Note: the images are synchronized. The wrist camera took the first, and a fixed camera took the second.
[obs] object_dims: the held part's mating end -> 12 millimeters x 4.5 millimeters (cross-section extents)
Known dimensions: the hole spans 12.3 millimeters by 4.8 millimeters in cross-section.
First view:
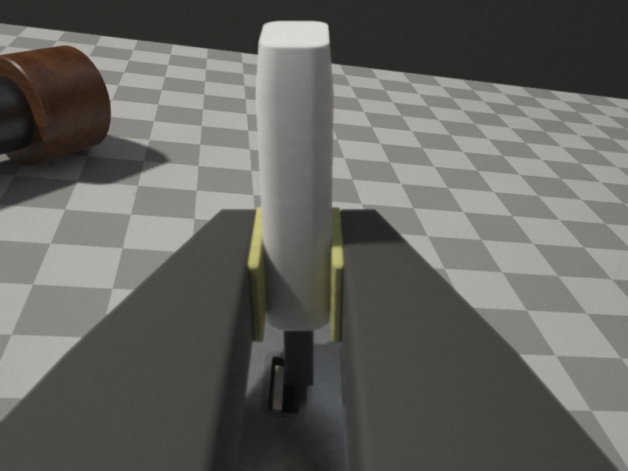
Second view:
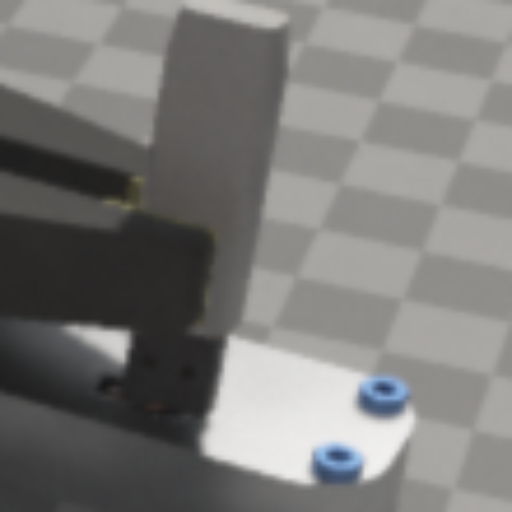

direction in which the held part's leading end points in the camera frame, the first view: [0.00, 0.85, 0.52]
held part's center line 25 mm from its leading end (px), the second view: [199, 221]
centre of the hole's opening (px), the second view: [142, 395]
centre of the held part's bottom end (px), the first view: [299, 360]
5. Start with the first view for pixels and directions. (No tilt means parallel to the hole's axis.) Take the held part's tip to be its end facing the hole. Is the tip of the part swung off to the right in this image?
Yes.
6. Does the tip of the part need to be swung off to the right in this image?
No.
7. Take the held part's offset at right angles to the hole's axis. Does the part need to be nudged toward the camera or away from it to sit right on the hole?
Toward it
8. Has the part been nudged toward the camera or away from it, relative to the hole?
Away from it
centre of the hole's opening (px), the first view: [284, 383]
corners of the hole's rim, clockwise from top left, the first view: [272, 356], [300, 359], [299, 414], [267, 411]
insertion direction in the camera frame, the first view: [-0.15, 0.85, 0.50]
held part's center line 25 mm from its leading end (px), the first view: [297, 229]
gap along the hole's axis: 0.1 cm
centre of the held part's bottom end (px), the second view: [167, 402]
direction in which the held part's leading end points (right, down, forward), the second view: [-0.12, 0.89, 0.44]
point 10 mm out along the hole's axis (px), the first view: [293, 335]
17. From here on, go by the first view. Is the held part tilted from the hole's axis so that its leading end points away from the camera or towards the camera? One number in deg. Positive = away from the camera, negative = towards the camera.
1
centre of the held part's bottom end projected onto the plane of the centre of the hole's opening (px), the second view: [166, 412]
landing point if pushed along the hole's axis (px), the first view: [298, 367]
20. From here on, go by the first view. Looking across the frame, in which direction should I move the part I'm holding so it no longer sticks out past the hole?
To the left.
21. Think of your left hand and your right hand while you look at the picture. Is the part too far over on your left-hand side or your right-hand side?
It's too far over on the right-hand side.
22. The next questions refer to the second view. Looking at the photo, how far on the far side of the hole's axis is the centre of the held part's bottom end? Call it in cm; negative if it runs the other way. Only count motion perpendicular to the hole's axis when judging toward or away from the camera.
-0.3
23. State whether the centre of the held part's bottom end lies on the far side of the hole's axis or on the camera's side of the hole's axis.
camera's side
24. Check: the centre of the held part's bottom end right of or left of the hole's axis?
right
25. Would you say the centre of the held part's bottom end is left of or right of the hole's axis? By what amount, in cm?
0.3 cm right
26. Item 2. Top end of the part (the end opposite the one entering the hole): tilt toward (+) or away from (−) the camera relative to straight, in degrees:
-9°
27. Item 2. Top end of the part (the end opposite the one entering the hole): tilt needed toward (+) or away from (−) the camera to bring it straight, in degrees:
9°
